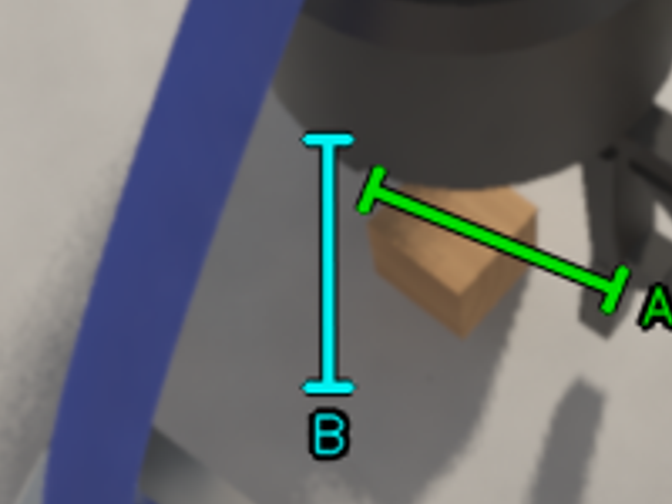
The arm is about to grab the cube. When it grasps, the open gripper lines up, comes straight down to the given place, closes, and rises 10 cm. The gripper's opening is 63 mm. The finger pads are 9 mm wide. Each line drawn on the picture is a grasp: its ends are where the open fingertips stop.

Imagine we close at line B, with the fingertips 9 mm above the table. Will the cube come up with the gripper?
No
